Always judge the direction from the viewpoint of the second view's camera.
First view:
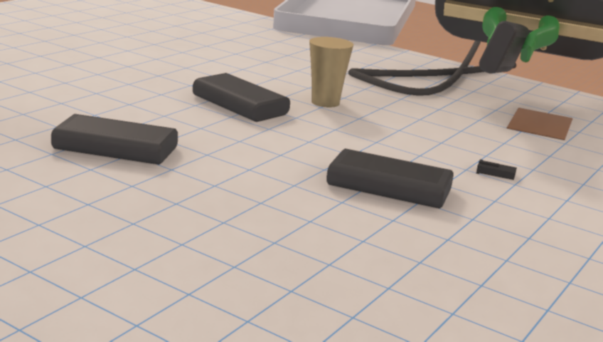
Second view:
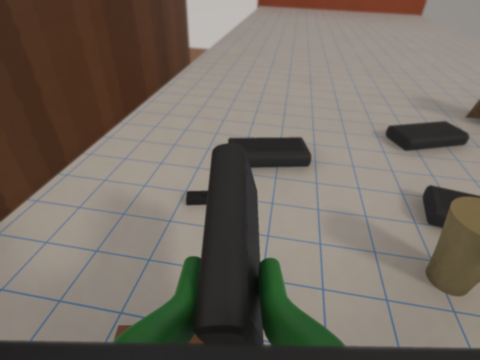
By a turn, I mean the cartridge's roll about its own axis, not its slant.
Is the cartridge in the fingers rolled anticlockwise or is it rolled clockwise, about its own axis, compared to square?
Anticlockwise
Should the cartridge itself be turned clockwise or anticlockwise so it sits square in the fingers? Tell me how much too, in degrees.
Clockwise, 15 degrees
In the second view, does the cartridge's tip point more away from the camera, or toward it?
Away
